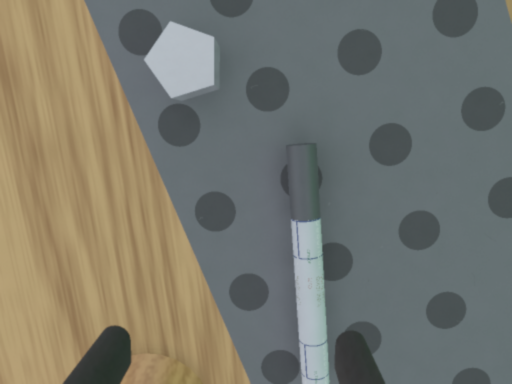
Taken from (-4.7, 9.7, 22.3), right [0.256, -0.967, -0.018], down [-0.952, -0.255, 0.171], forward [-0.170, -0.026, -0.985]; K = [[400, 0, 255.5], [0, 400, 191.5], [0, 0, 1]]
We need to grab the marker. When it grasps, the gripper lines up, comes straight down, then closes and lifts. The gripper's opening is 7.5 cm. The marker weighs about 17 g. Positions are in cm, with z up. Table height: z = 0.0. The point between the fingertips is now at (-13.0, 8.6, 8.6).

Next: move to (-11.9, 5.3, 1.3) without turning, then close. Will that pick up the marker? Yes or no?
No
